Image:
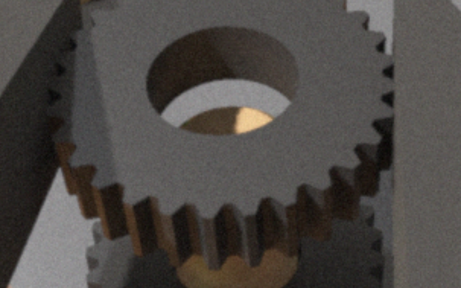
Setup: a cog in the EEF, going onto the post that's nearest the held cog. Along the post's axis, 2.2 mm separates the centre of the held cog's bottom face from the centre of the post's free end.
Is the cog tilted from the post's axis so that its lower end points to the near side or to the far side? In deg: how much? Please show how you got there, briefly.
Lower end at (228, 131)
10 mm back along its center line: (220, 54)
If it were straight, that would be at (224, 55)
The difference has a component of 0.4 px to the far side
At about 7.95 px/mm, that's 0.4 / 7.95 = 0.1 mm
Its rear end leans asin(0.1 / 10) = 1° that way, so its lower end points to the near side
So: Near side, 1°
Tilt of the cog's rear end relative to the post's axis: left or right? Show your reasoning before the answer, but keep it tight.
Lower end at (228, 131)
10 mm back along its center line: (220, 54)
If it were straight, that would be at (224, 55)
The difference has a component of 4.2 px left
At about 11.47 px/mm, that's 4.2 / 11.47 = 0.4 mm
Its rear end leans asin(0.4 / 10) = 2° that way, so its lower end points right
So: Left
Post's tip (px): (231, 146)
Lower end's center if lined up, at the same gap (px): (230, 131)
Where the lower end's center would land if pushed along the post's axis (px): (229, 147)
